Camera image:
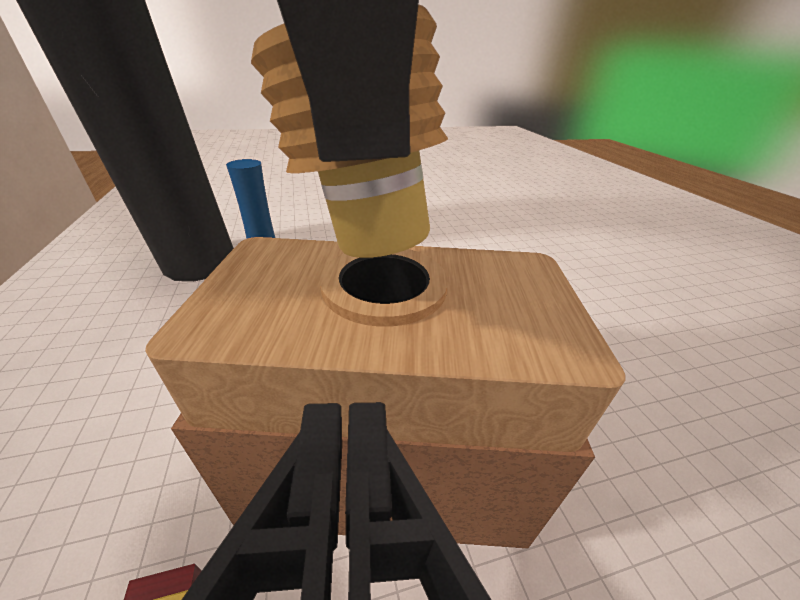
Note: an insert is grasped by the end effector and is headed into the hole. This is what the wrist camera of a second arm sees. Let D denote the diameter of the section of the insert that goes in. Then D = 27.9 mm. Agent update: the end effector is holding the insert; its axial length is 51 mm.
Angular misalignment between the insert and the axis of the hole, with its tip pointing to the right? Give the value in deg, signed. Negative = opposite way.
+12

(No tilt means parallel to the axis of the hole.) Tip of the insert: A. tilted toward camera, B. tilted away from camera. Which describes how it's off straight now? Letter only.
A

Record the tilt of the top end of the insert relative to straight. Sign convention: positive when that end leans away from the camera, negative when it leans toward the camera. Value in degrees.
8°

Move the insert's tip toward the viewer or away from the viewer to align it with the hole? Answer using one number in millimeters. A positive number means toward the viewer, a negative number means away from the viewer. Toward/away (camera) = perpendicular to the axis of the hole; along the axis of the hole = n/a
-2.4

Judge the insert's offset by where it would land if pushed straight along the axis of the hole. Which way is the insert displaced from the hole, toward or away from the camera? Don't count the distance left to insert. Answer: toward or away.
toward
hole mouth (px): [384, 276]
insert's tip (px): [385, 239]
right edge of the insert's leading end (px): [428, 231]
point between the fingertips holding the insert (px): [364, 129]
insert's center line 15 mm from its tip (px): [374, 189]
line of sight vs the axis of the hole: 57°
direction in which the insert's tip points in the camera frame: [0.18, 0.86, 0.48]
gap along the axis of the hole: 14.7 mm
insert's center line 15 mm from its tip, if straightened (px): [385, 190]
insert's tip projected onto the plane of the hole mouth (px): [384, 280]
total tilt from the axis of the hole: 15°
